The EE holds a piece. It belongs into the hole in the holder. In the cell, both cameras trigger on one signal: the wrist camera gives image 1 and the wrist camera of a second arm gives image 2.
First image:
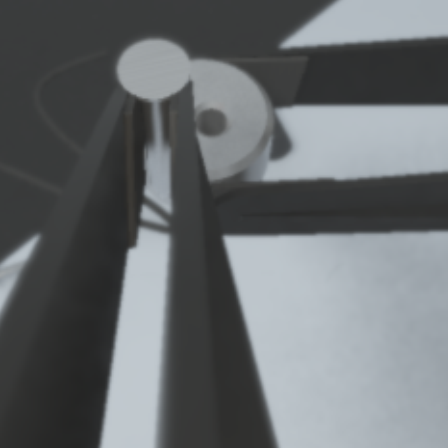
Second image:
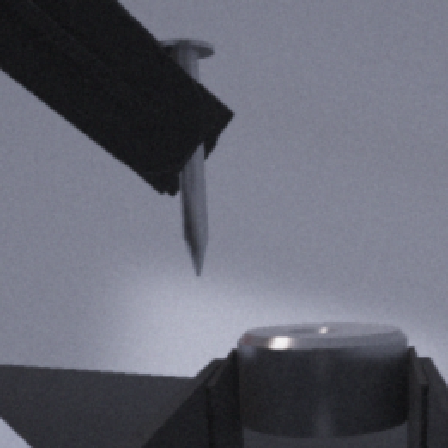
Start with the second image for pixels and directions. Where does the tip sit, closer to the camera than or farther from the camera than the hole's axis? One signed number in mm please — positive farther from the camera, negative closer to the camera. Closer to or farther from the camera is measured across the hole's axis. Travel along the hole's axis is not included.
16

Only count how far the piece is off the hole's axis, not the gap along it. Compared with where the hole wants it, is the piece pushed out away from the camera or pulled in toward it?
Pushed out

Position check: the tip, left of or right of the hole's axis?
Left

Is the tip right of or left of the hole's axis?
Left
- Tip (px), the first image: [163, 197]
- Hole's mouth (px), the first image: [211, 119]
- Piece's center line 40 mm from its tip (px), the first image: [155, 87]
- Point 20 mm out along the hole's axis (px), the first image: [212, 68]
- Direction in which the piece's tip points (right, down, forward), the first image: [0.00, 0.53, 0.85]
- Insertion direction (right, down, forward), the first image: [0.00, 0.53, 0.85]
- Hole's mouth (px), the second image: [311, 330]
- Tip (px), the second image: [198, 276]
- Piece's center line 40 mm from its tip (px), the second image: [185, 75]
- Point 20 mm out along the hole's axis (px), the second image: [308, 226]
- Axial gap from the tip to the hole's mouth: 11 mm
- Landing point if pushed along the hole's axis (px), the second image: [201, 327]
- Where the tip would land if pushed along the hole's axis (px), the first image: [165, 219]

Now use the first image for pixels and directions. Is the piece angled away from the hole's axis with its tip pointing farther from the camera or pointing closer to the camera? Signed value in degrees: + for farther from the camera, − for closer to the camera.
0
